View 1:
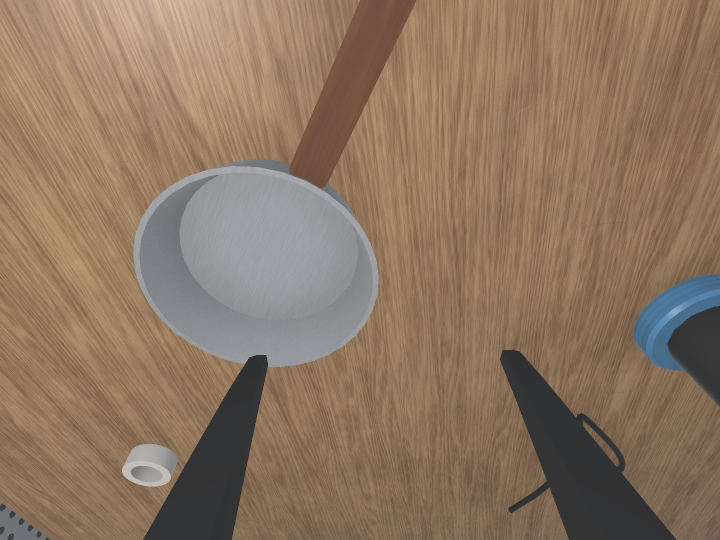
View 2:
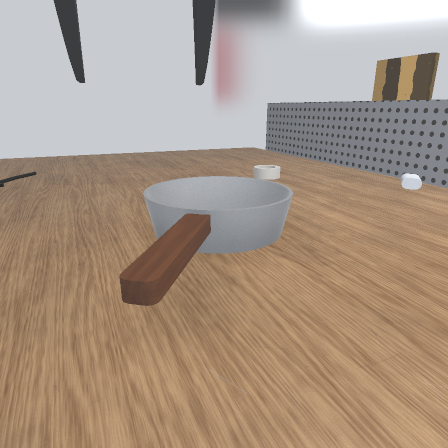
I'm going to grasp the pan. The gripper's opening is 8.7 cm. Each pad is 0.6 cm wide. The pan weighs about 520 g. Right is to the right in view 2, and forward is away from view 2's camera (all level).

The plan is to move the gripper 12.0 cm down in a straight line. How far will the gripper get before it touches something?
All the way
